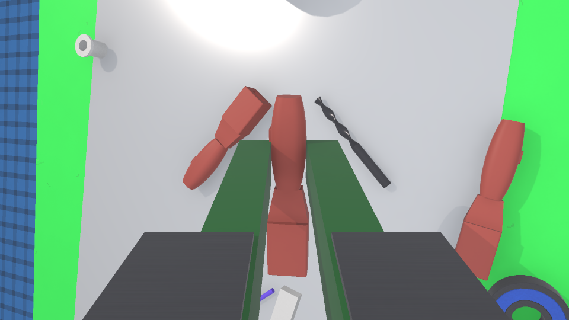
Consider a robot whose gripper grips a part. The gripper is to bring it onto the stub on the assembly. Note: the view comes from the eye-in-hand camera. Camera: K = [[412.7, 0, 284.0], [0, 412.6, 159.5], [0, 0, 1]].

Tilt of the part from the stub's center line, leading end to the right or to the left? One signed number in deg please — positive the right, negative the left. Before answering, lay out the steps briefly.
Leading end at [288, 268]
50 mm back along its center line: [288, 158]
If it were straight, that would be at [323, 160]
The difference has a component of 32.3 px to the left
At about 2.44 px/mm, that's 32.3 / 2.44 = 13.2 mm
Its rear end leans asin(13.2 / 50) = 15° that way, so its leading end points to the right
=> +15

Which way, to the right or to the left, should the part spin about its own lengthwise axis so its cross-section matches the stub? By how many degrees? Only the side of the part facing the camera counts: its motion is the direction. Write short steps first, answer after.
Across its leading end, its midline runs from [269, 267] to [307, 269]
Matched to the stub, that would run from [271, 263] to [306, 273]
So it's rolled about 20° to the right
=> 20° left

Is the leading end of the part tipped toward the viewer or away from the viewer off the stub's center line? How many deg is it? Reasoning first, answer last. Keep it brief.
If it were straight, the part would be seen about 67° from end-on
It's seen about 58° from end-on
Its rear end leans 67 - 58 = 9° toward the viewer, so its leading end points away from the viewer
=> 9° away

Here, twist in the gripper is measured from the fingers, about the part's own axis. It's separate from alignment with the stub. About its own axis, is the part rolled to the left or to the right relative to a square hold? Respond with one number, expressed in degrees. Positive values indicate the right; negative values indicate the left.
-6

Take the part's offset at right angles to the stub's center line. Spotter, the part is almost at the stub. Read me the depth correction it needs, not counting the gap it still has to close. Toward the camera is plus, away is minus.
+3.5 mm

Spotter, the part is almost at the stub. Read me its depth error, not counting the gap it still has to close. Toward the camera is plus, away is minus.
-3.5 mm

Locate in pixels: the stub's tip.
[291, 291]

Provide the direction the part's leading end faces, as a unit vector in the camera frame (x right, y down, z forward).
[0.00, 0.96, 0.29]

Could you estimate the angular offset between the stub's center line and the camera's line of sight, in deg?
64

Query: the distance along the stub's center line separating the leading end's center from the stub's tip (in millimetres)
8.0

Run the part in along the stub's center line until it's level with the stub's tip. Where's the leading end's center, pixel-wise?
[283, 284]

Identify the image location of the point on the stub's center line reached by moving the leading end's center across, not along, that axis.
[296, 274]
